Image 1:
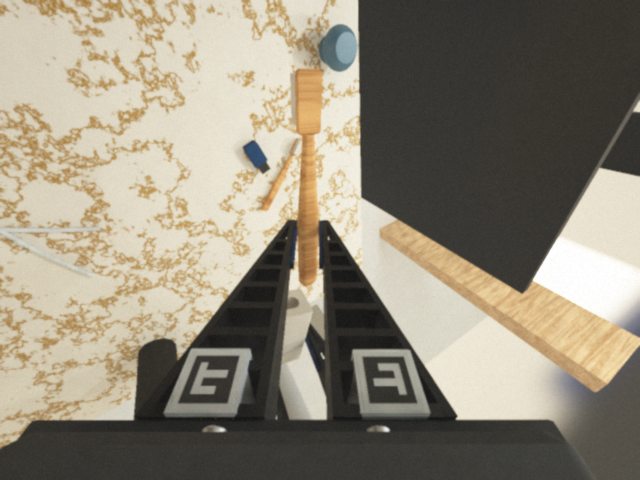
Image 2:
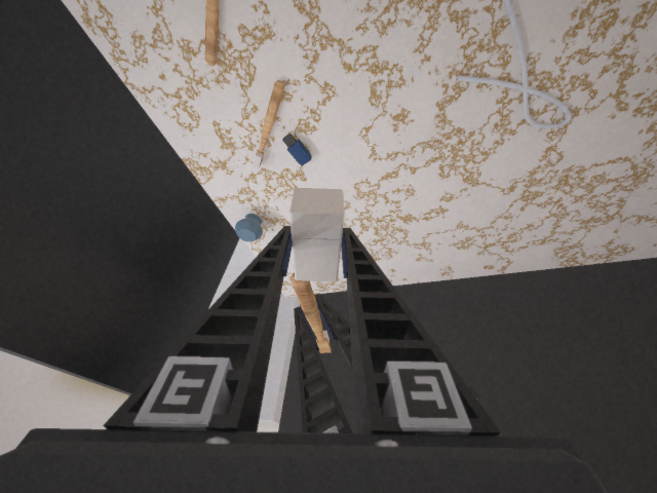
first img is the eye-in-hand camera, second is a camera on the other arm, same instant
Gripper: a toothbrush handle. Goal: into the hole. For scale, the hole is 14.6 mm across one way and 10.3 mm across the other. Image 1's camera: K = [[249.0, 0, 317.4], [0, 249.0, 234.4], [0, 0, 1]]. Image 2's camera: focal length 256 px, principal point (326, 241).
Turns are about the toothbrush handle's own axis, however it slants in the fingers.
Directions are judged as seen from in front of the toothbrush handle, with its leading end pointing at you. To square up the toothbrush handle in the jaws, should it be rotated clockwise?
No
